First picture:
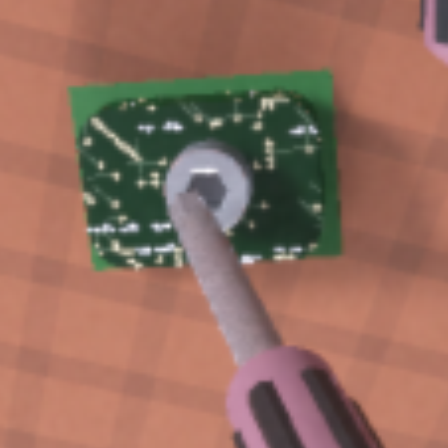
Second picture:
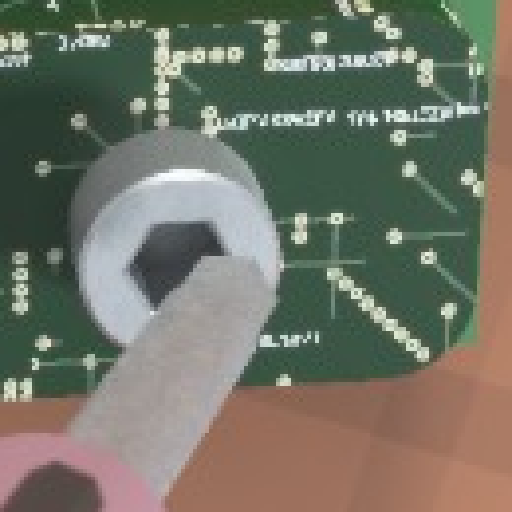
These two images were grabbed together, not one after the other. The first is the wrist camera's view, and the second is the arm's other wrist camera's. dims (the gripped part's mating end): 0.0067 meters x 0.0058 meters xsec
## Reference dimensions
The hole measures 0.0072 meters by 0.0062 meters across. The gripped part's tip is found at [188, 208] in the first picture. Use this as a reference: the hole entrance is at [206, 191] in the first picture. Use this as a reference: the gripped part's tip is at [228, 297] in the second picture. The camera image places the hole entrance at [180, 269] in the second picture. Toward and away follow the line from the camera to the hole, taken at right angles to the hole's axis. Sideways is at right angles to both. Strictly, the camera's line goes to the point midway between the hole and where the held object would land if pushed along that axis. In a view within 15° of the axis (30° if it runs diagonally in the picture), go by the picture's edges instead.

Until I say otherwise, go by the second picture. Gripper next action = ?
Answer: Swing the gripped part's tail end 11 degrees right and 15 degrees away from the camera, pivoting on its tip. Shift the gripped part 2 mm left. Then push it straight in.
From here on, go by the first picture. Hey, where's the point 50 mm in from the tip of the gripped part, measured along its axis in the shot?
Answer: [254, 342]
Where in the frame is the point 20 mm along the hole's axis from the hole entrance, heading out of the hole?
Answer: [193, 216]
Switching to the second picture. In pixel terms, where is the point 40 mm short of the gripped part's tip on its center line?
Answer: [128, 443]
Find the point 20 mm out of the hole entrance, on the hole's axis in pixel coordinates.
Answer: [216, 385]
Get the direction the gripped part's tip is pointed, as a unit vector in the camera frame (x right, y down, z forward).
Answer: [0.30, -0.35, 0.89]
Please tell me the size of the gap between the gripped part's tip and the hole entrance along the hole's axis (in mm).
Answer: 8 mm
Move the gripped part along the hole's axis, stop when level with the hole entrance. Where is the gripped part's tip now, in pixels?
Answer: [214, 254]
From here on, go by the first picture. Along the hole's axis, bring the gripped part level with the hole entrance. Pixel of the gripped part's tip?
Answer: [193, 198]
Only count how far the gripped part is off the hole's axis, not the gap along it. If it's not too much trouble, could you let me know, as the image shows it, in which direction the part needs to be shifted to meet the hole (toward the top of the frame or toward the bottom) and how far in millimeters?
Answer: Toward the top of the frame, 1 mm
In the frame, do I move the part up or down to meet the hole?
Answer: up
